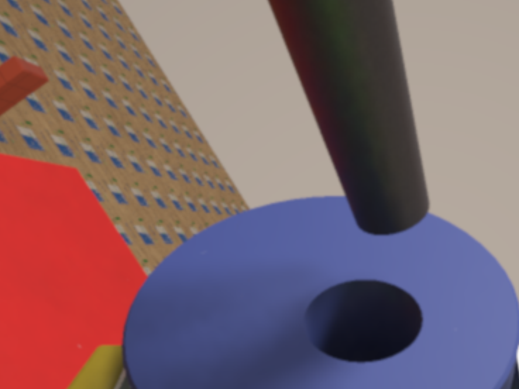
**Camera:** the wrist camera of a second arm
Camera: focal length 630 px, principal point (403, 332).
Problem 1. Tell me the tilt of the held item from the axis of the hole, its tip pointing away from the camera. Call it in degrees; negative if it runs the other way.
1

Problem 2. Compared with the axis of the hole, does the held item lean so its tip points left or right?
Right

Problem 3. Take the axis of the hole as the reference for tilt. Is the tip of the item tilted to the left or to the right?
The tip is tilted to the right.

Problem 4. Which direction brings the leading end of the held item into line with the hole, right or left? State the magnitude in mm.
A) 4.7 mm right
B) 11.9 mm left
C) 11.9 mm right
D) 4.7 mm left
D

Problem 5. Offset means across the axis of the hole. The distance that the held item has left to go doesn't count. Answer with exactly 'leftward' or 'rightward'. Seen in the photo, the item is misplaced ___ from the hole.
rightward

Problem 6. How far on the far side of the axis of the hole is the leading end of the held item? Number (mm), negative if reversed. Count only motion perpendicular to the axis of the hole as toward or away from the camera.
10.3

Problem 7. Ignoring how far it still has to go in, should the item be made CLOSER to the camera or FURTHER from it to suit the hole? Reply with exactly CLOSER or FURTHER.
CLOSER
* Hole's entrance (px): (363, 318)
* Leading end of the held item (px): (392, 210)
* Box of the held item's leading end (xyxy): [355, 188, 429, 235]
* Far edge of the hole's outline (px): (363, 279)
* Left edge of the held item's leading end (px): (355, 218)
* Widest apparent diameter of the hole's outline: 119 px
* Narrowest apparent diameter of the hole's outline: 83 px
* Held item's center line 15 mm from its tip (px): (366, 119)
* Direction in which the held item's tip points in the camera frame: [0.22, 0.67, 0.71]
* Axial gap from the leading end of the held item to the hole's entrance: 12.3 mm
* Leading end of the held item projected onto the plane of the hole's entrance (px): (392, 273)
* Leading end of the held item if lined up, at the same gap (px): (360, 254)
